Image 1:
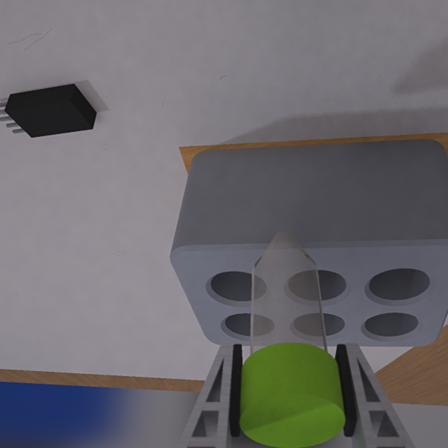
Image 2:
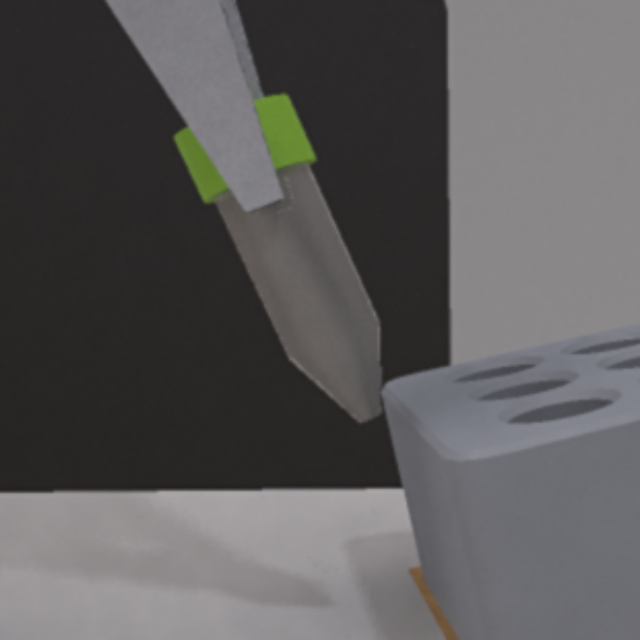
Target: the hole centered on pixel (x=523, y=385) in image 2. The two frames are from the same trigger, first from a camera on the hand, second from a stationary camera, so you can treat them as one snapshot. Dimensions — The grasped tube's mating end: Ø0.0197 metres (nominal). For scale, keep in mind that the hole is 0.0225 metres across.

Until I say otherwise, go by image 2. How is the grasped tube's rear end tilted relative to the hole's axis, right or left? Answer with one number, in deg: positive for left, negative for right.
11.7
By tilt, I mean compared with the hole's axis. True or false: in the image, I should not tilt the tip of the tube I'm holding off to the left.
False
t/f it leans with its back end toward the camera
false
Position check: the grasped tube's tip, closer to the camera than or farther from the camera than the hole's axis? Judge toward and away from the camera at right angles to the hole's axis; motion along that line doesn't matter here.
closer
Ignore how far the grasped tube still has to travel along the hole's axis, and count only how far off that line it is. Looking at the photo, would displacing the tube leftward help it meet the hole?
No
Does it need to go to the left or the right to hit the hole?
right
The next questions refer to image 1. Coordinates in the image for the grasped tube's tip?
(283, 236)
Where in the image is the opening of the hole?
(317, 289)
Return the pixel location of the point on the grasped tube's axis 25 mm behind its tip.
(285, 291)
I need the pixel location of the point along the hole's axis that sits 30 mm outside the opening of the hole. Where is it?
(317, 361)
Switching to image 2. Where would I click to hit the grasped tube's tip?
(370, 417)
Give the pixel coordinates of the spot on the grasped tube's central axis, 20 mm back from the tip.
(330, 330)
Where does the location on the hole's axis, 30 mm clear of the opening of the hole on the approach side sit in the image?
(497, 254)
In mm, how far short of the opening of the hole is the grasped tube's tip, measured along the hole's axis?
2.6 mm
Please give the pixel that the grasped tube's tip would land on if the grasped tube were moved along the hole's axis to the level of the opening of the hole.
(373, 429)
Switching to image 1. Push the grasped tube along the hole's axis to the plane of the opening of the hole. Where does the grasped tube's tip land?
(283, 230)
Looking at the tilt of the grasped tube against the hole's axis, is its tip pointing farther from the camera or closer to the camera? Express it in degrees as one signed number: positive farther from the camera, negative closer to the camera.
11.4
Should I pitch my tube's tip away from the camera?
No.
